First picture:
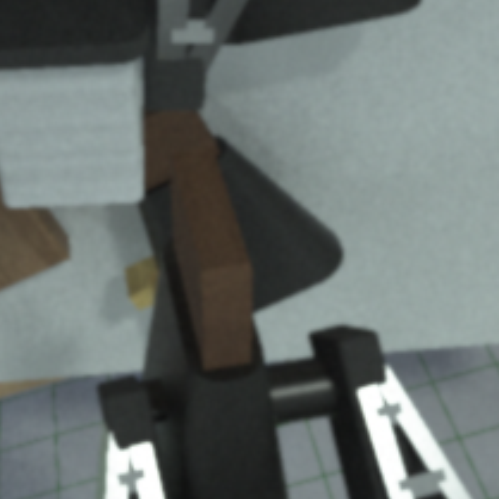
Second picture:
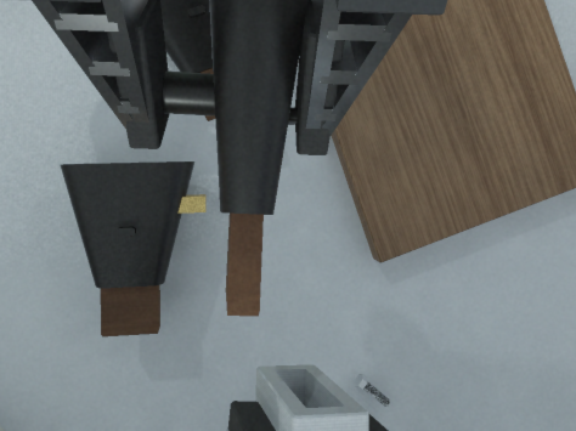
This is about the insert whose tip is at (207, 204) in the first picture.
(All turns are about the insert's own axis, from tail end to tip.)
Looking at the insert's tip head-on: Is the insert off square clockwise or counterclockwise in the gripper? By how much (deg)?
Clockwise, 4.7 deg
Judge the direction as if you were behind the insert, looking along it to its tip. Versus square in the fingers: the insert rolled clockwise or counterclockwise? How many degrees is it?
Counterclockwise, 4.7 deg
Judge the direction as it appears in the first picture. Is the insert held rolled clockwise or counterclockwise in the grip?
Clockwise
